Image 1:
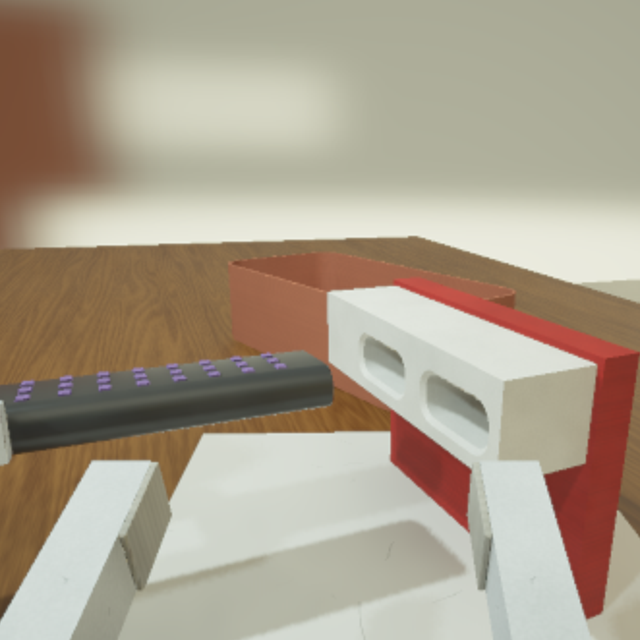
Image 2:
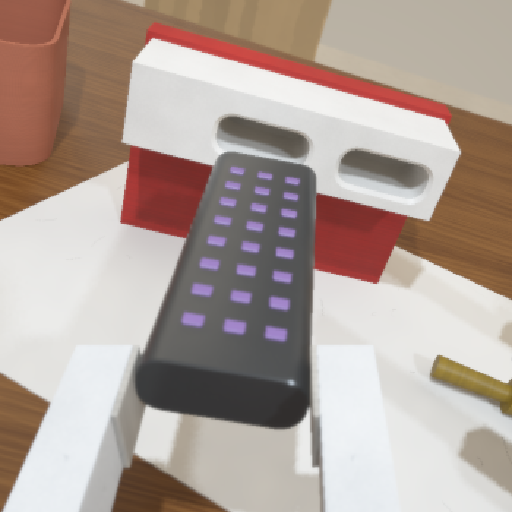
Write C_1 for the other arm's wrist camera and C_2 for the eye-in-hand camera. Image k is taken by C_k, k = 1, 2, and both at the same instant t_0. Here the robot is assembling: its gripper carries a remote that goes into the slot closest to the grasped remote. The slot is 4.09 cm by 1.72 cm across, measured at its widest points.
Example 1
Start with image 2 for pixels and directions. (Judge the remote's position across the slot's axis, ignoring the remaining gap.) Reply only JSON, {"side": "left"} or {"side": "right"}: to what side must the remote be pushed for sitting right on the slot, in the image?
{"side": "left"}
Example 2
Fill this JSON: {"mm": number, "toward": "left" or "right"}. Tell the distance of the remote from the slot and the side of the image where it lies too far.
{"mm": 2.9, "toward": "right"}
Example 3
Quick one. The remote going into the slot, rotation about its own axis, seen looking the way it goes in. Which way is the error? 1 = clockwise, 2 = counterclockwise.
2
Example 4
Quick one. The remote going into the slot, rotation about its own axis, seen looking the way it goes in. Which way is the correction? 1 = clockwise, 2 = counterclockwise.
1
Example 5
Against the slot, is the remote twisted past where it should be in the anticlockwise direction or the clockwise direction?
anticlockwise
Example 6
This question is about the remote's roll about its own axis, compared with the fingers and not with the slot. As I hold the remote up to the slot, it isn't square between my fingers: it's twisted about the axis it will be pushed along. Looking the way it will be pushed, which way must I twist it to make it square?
Counterclockwise
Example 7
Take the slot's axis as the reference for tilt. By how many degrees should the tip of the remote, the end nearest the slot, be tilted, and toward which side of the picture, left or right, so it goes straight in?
2° to the left
